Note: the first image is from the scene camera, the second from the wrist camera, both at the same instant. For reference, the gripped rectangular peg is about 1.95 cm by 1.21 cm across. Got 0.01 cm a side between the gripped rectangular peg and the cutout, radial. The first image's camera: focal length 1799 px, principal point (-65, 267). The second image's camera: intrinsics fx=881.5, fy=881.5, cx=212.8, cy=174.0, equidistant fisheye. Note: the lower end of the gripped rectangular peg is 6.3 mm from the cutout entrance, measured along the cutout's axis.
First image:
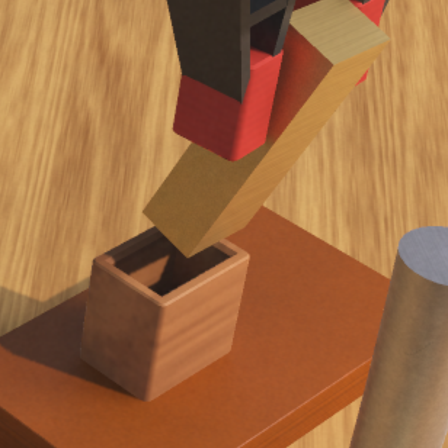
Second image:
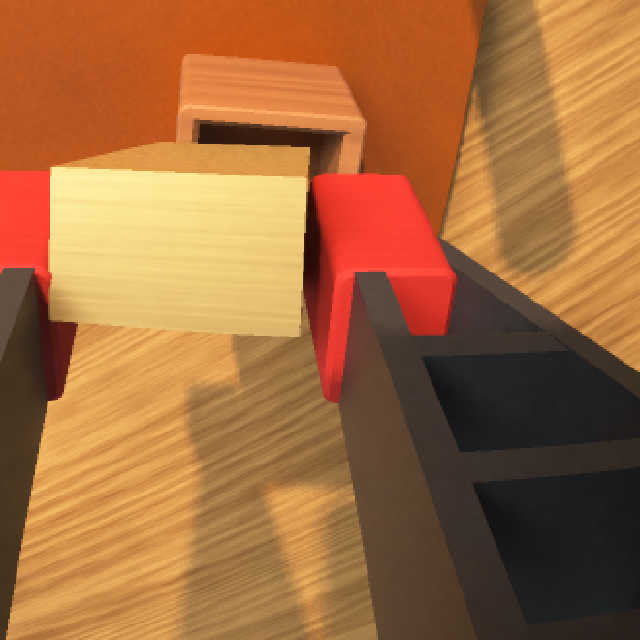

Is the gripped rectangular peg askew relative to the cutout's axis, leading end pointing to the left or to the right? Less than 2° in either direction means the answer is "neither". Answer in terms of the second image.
Right

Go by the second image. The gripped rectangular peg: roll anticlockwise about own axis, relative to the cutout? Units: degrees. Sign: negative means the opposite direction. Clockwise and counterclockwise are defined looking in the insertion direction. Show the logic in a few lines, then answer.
Across its leading end, its midline runs from (159, 187) to (308, 194)
Matched to the cutout, that would run from (160, 182) to (308, 199)
So it's rolled about 4° anticlockwise
So: 4

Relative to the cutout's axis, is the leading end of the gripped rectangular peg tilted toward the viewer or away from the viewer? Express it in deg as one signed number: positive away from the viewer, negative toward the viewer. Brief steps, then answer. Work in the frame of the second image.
Leading end at (233, 190)
30 mm back along its center line: (205, 220)
If it were straight, that would be at (243, 321)
The difference has a component of 93.8 px toward the viewer
At about 8.7 px/mm, that's 93.8 / 8.7 = 10.8 mm
Its tail end leans asin(10.8 / 30) = 21° that way, so its leading end points away from the viewer
So: 21

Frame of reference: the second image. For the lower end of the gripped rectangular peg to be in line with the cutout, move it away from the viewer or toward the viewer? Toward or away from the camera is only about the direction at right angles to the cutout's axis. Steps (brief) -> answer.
The second image: leading end at (233, 190), cutout at (267, 173)
The first image: leading end at (194, 219), cutout at (172, 256)
Let g be the gap along the axis, d the offset away from the second image's camera, and s the offset to the right in the second image
s ≈ -4.8 mm
In the second image it looks 1.5 mm out along the axis: 0.42 g + 0.91 d + 0.04 s = 1.5
In the first image it looks 7.5 mm out along the axis: 0.81 g + 0.23 d - 0.54 s = 7.5
Solving: g = 6.4 mm, d = -1.1 mm
So: Away

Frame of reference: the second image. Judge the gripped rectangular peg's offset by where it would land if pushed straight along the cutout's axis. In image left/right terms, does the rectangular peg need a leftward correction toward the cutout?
No

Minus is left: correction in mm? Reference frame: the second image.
4.8 mm

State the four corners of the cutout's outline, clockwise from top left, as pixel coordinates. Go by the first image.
(111, 260), (181, 222), (231, 252), (161, 292)

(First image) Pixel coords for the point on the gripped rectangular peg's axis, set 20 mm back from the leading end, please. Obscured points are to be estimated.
(249, 146)

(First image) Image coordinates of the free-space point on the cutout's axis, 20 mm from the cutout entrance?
(187, 167)

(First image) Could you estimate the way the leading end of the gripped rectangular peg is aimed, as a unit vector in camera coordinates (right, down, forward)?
[-0.40, 0.64, 0.66]

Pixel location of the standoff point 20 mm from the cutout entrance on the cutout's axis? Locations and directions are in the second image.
(279, 244)

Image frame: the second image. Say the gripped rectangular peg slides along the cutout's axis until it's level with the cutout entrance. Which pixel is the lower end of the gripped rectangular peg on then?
(231, 170)

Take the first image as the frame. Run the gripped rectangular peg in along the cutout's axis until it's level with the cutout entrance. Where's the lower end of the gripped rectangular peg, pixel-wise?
(189, 246)
